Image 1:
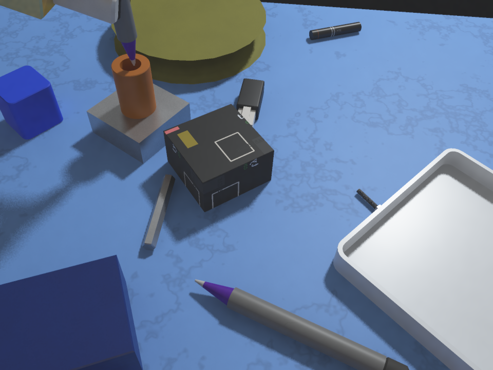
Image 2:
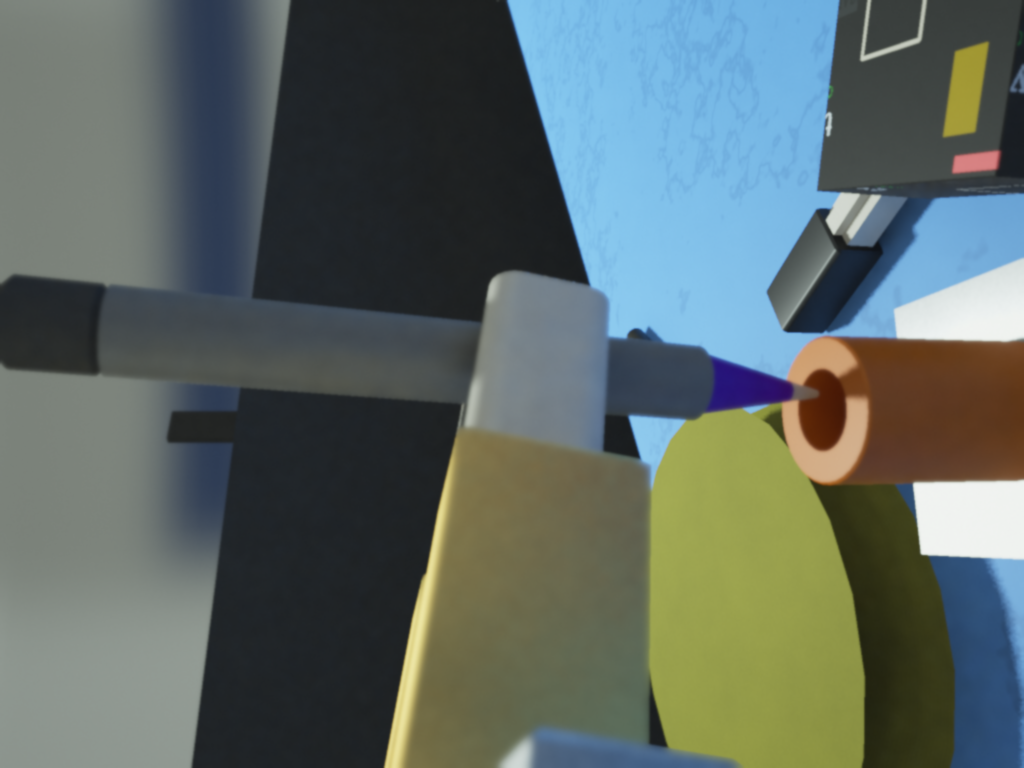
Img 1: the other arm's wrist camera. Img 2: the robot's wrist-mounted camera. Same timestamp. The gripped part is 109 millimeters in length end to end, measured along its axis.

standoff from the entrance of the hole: 0.2 mm
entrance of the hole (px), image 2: (821, 409)
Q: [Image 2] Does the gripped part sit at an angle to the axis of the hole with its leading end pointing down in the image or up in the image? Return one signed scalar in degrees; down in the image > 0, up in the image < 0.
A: 3.8
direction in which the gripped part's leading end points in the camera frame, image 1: [-0.02, 0.55, 0.83]
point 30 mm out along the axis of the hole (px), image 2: (633, 409)
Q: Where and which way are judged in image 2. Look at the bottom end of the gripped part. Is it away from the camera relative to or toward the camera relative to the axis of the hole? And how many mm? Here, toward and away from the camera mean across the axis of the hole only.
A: away, 0.9 mm
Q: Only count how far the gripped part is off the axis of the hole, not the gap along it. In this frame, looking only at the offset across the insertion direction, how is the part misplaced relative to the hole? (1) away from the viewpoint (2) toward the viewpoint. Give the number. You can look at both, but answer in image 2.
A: 1
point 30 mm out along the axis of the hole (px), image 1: (121, 18)
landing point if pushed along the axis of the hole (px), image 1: (134, 65)
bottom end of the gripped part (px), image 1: (134, 65)
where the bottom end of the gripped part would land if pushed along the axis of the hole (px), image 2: (817, 393)
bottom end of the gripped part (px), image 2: (816, 393)
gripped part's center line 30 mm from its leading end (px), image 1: (124, 22)
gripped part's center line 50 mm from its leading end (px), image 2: (502, 365)
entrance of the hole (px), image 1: (130, 64)
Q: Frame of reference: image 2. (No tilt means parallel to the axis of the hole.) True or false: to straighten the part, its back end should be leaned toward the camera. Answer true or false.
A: false
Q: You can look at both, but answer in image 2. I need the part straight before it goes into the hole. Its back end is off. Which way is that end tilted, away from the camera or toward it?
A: Toward the camera.
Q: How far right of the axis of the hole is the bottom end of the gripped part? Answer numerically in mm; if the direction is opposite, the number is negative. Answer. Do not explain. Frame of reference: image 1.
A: 2.0
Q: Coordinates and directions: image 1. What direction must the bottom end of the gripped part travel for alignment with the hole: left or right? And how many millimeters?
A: left, 2.0 mm
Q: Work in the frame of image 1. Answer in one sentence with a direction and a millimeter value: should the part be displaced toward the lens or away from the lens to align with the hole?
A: It should be displaced 1.6 mm away from the lens.
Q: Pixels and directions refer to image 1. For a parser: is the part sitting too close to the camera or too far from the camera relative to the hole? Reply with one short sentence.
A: It is too close to the camera.
